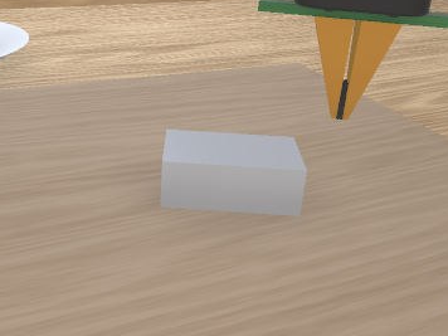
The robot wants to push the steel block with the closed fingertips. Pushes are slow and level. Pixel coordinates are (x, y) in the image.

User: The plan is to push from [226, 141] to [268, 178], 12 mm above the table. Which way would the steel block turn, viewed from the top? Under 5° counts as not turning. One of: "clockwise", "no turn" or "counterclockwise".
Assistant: clockwise
